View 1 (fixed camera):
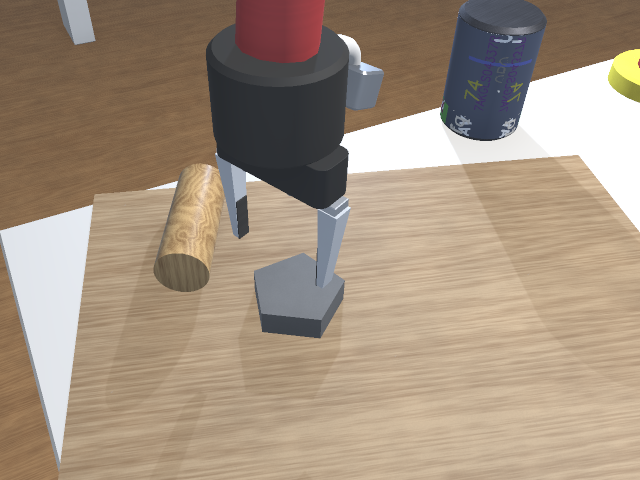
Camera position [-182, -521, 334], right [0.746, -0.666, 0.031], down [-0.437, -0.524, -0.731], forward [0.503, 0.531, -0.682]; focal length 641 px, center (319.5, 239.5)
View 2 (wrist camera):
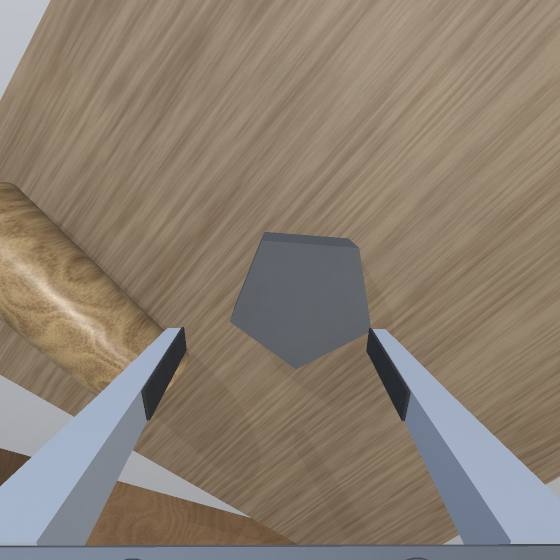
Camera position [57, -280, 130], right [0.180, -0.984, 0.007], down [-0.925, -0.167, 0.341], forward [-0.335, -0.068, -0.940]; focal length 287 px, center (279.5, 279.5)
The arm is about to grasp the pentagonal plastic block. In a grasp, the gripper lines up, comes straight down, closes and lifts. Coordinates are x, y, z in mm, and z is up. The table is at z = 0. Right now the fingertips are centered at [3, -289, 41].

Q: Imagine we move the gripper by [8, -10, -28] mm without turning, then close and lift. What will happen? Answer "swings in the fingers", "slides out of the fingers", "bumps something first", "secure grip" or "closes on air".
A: secure grip

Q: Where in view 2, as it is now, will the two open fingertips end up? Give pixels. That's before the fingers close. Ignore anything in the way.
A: [229, 291] and [376, 292]
